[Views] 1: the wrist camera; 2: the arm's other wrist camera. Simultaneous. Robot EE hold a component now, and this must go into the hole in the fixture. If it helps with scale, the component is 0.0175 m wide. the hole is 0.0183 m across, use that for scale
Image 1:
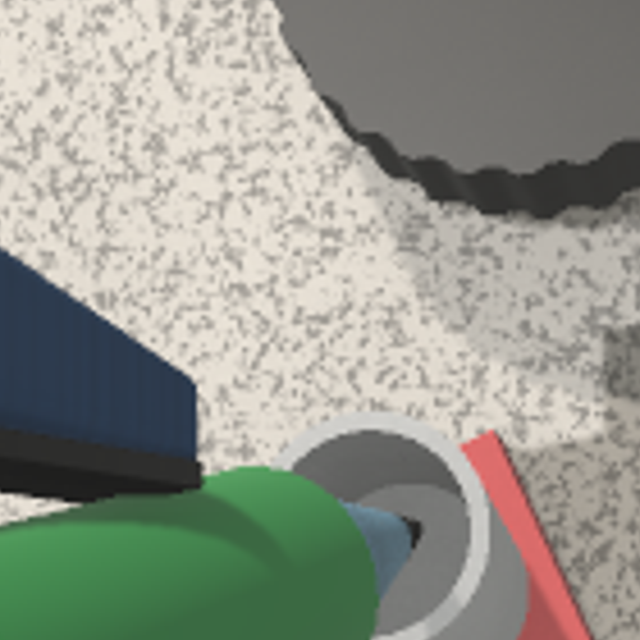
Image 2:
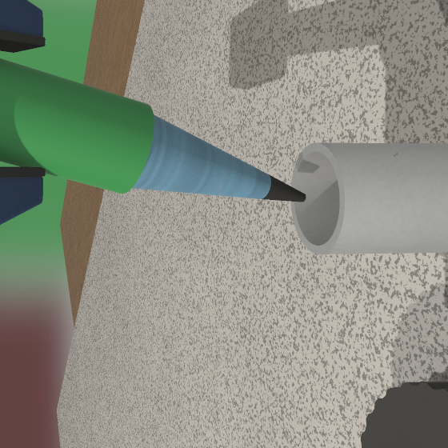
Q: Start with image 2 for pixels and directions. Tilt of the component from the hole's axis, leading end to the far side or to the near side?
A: far side

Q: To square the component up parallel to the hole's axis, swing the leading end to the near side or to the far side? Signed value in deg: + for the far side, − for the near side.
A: -10
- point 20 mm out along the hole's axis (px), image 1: [326, 495]
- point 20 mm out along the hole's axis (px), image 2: [215, 198]
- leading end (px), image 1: [413, 529]
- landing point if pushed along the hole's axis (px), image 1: [414, 530]

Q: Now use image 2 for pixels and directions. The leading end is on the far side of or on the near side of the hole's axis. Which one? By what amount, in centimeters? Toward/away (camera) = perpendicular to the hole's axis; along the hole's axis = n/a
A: 0.4 cm to the far side

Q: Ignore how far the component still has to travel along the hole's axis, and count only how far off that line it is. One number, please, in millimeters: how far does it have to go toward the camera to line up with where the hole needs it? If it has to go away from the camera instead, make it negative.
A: +4 mm

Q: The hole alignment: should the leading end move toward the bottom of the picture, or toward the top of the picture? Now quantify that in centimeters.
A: 0.0 cm
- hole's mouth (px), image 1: [366, 533]

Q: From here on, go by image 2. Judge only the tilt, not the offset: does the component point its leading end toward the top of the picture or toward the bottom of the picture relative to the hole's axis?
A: down

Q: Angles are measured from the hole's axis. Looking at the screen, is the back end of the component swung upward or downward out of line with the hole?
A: upward
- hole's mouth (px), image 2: [315, 198]
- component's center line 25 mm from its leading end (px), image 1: [319, 568]
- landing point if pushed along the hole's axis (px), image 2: [305, 197]
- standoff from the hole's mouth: 0.0 cm
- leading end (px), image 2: [303, 197]
